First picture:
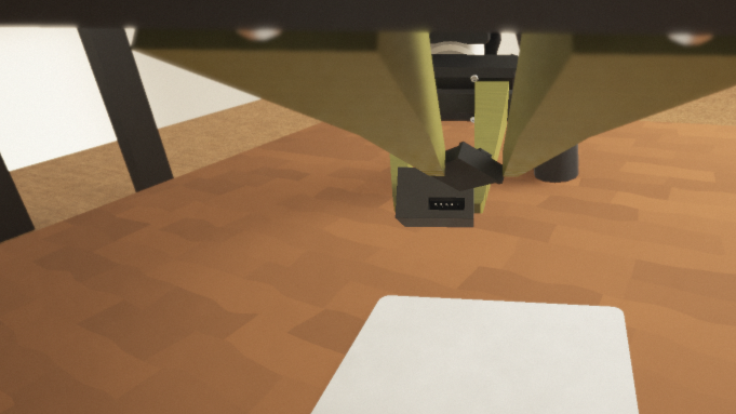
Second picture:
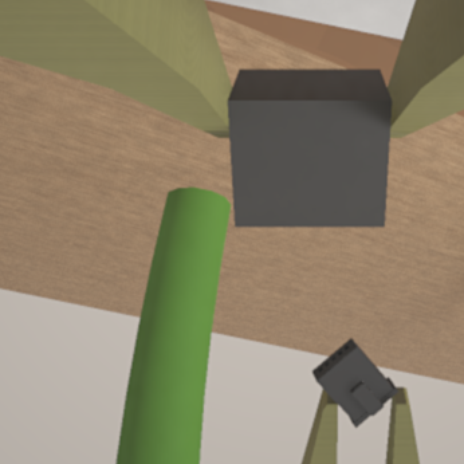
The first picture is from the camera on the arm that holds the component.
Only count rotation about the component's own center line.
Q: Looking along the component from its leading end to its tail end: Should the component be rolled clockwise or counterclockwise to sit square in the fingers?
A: Clockwise
